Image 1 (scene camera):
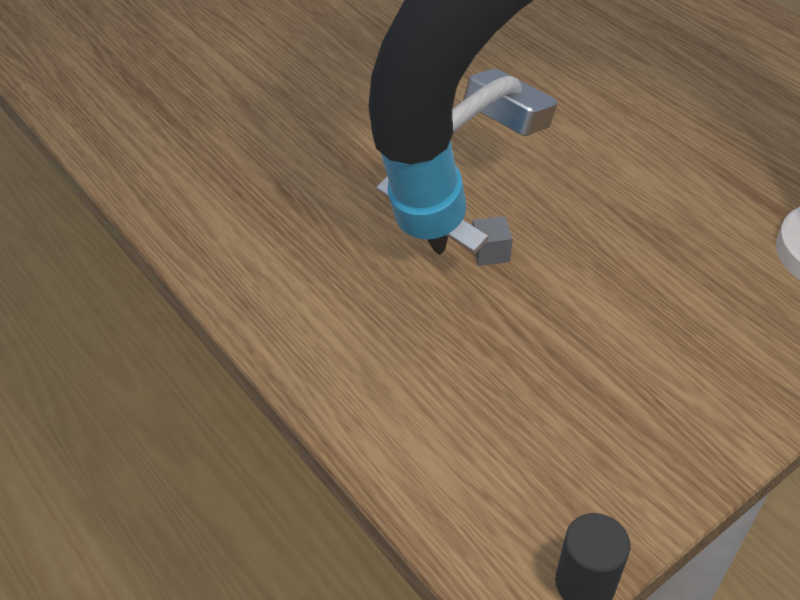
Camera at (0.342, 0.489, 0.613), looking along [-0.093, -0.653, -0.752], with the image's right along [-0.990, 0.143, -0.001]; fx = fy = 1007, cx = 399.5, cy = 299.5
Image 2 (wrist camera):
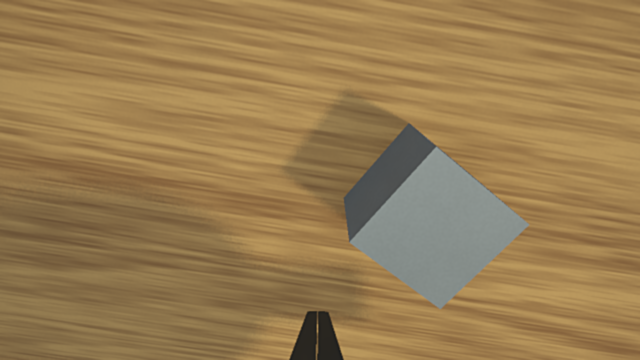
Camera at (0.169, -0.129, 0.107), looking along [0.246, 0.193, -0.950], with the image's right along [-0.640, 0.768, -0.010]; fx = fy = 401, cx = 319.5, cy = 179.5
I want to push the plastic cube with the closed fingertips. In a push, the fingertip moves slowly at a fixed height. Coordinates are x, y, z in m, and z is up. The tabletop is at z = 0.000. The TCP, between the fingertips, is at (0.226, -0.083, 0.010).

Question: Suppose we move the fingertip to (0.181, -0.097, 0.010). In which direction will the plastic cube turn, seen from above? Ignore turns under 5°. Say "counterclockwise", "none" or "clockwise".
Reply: clockwise

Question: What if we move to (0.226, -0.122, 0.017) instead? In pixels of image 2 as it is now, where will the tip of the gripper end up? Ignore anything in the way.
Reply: (200, 251)

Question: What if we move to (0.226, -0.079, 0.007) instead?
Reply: (328, 318)
